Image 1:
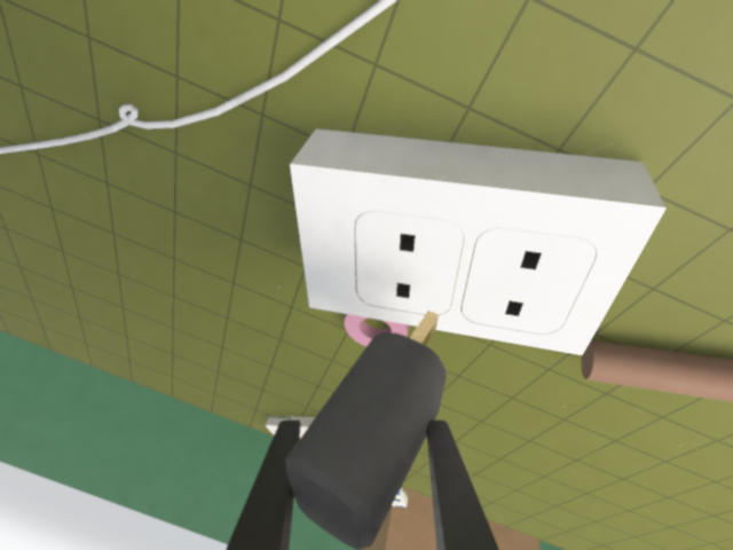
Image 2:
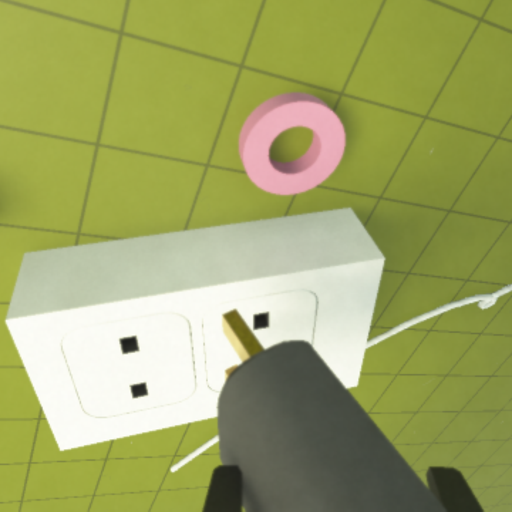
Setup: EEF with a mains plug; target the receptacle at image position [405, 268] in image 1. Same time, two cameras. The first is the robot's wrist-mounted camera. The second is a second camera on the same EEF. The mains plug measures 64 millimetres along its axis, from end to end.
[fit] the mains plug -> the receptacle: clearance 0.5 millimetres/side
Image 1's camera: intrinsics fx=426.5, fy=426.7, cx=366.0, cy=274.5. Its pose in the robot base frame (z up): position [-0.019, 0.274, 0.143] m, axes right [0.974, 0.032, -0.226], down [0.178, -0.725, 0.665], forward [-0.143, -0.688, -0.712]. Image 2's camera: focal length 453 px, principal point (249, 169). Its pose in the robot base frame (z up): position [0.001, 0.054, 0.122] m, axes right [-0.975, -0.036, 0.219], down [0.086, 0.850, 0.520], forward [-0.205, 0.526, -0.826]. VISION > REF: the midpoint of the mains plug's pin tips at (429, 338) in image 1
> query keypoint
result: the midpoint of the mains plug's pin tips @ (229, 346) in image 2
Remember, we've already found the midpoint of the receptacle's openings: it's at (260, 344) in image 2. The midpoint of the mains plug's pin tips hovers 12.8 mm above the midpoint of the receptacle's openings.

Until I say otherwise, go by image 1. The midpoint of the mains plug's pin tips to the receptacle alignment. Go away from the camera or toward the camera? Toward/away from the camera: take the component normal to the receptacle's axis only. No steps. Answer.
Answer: Toward
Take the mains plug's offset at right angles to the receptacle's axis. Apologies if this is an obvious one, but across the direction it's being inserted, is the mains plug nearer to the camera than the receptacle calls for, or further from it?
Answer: further
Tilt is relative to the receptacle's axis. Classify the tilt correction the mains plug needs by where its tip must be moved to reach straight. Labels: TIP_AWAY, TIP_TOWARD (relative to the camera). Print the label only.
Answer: TIP_AWAY
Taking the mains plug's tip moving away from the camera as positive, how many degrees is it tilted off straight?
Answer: -2°
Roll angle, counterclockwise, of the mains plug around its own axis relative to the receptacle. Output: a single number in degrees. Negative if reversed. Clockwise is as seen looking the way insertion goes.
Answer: 0
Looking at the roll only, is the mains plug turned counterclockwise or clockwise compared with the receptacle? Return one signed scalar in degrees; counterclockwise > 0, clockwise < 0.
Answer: 0
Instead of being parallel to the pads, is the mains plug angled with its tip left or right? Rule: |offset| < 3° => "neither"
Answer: Right
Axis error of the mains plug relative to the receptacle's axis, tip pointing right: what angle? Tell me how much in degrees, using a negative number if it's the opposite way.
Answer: 17
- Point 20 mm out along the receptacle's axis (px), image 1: (394, 310)
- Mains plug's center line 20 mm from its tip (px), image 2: (270, 411)
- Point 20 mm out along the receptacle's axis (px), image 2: (278, 405)
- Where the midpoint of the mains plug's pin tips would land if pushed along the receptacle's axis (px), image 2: (221, 309)
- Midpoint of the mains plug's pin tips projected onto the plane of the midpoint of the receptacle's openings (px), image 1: (434, 311)
